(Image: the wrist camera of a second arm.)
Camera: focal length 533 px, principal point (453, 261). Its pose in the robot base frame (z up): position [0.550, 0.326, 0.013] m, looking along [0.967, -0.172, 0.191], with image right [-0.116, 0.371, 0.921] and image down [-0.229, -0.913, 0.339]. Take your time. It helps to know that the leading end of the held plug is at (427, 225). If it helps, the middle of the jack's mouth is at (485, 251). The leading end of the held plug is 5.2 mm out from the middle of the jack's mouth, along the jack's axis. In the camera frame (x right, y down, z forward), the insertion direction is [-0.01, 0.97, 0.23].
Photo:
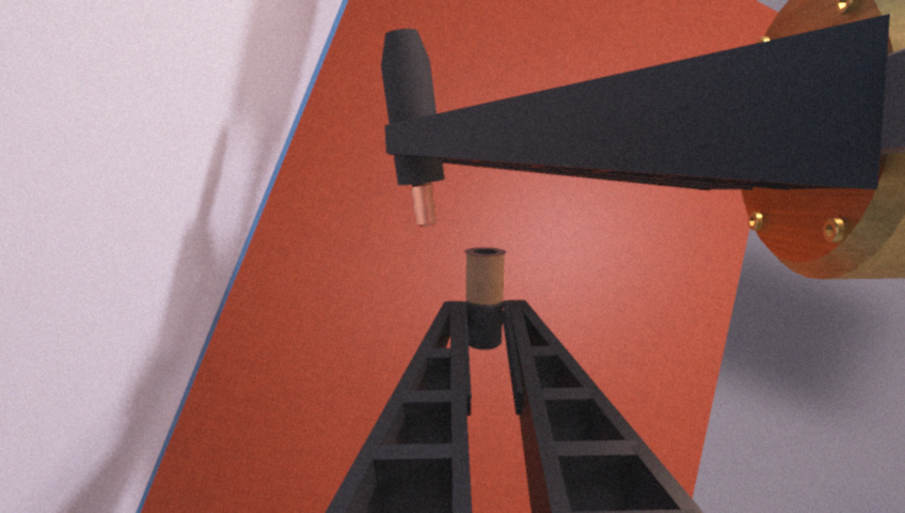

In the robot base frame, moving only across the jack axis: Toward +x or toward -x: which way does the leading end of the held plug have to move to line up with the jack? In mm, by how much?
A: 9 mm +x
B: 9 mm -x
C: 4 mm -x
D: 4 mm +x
B
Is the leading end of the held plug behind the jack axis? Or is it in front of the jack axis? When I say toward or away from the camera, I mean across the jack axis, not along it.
Behind
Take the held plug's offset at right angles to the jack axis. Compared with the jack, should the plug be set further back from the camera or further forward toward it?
Further forward
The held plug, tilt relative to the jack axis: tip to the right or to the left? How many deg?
7 deg right
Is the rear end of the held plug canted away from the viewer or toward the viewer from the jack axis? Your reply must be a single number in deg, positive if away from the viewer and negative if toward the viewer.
1
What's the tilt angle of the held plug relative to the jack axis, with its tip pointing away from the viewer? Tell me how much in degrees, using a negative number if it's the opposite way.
-1
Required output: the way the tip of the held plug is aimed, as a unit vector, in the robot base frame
[-0.04, -0.88, 0.48]
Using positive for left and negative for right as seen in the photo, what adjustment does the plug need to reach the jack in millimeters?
-15 mm
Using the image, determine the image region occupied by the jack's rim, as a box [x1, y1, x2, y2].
[473, 249, 497, 254]
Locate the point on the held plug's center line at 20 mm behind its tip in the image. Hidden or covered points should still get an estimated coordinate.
(416, 145)
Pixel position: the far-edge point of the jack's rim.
(484, 249)
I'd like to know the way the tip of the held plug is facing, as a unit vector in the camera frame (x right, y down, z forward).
[0.12, 0.97, 0.21]
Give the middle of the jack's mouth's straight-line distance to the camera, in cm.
13.1 cm
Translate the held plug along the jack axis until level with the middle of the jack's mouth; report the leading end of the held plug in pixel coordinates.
(427, 245)
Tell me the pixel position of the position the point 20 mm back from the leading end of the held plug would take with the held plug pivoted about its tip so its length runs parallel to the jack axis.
(426, 145)
